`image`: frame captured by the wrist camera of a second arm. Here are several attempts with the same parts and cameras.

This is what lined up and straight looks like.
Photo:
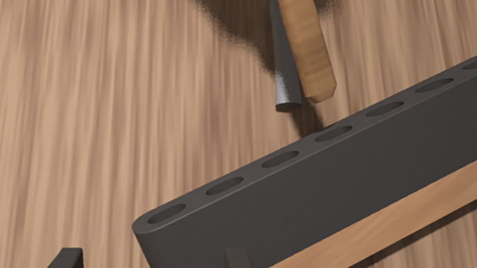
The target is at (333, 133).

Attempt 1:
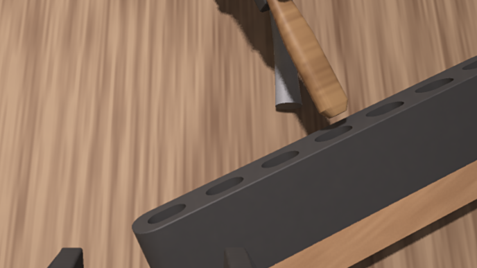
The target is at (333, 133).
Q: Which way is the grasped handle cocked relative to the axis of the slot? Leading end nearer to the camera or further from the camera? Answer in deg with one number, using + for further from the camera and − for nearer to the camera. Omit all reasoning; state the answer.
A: -17.5

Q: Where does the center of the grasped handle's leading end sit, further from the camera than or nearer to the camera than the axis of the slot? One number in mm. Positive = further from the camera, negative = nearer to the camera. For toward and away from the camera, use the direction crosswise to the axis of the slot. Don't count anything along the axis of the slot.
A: +5.4

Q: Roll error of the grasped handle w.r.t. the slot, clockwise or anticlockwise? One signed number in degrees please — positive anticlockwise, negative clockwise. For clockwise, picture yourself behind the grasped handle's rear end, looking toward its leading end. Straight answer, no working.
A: +7.5

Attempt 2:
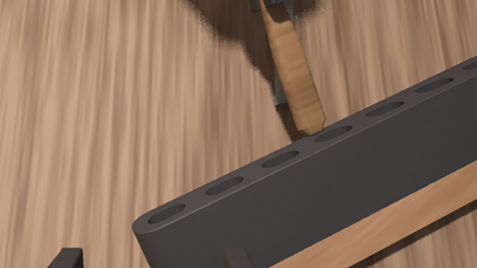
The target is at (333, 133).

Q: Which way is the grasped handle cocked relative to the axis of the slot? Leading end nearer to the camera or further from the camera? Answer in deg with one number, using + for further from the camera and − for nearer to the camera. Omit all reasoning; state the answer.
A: -4.8

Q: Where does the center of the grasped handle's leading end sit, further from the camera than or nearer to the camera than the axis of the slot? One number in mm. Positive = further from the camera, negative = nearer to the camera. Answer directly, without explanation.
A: +9.3

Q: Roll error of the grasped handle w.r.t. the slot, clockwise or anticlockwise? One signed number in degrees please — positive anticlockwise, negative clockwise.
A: 0.0
